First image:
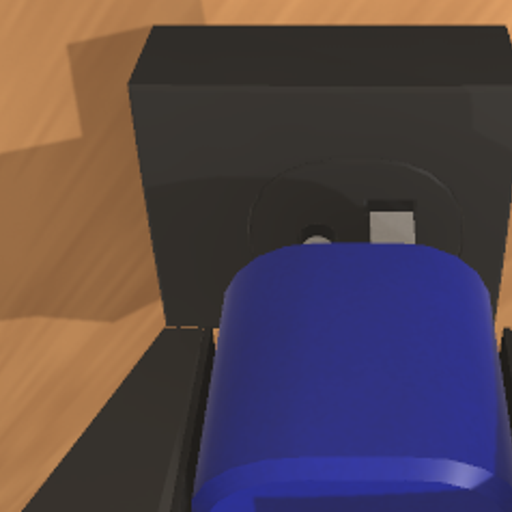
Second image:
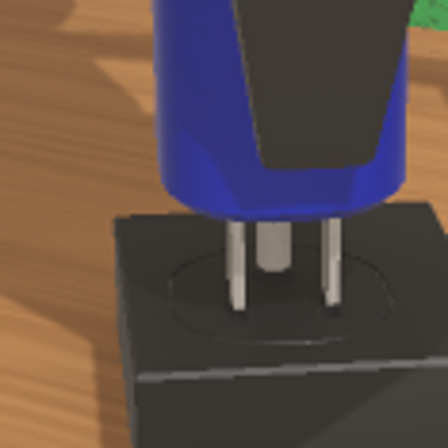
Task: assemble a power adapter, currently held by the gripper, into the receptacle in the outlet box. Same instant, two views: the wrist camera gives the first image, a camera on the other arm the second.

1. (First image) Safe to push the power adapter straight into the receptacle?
Yes. It's lined up and straight, so push it straight in.

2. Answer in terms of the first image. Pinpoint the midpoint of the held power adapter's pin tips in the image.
(356, 246)

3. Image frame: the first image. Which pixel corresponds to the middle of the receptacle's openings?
(356, 239)

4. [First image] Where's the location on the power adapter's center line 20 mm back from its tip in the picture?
(356, 342)

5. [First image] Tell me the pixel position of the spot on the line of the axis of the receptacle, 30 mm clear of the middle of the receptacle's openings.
(354, 389)

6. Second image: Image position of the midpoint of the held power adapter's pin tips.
(278, 283)

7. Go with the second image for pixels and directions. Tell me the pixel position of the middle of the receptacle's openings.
(278, 293)

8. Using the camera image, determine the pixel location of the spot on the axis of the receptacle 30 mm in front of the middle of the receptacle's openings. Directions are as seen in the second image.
(278, 85)

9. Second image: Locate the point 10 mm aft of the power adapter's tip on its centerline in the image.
(278, 216)

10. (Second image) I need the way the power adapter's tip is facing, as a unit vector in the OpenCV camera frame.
[0.04, 0.91, 0.42]

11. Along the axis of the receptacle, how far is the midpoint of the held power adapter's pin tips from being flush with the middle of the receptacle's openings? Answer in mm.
1.5 mm

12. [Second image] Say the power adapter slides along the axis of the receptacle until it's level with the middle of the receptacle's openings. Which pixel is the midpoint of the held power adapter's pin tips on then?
(278, 293)

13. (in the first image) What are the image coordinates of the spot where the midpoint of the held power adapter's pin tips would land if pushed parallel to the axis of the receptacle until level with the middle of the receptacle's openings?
(356, 239)
